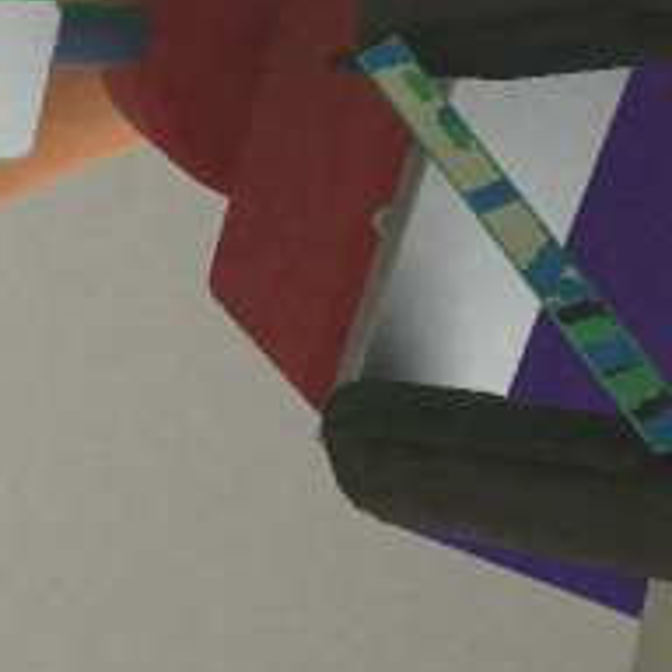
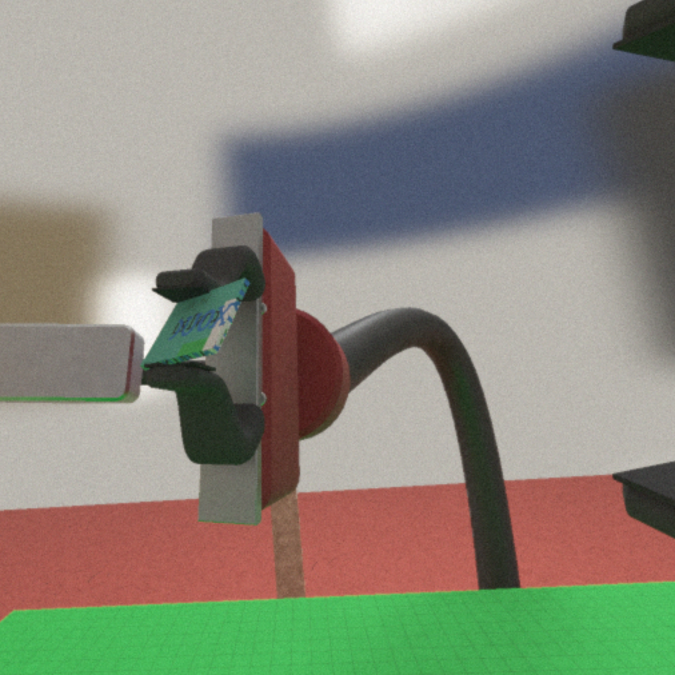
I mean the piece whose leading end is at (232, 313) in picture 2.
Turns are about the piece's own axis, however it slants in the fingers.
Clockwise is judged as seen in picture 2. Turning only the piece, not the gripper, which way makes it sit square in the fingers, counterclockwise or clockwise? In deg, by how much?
29.1° counterclockwise
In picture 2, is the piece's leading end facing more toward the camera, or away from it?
toward
